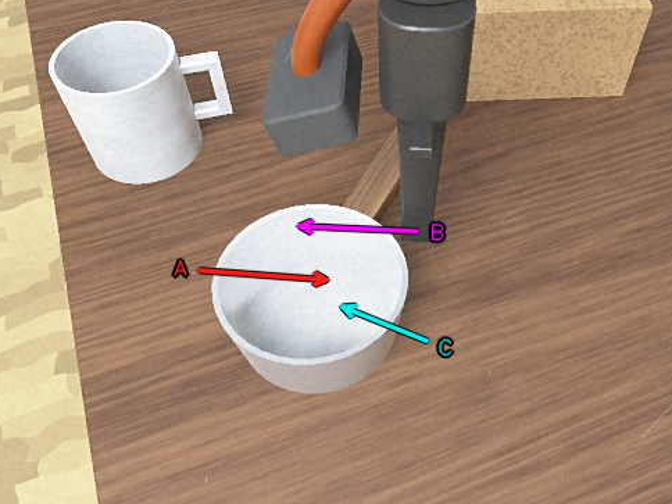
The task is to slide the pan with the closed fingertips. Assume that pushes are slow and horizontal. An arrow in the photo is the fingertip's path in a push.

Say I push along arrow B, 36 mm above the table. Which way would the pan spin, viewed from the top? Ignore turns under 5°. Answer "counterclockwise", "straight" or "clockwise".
counterclockwise
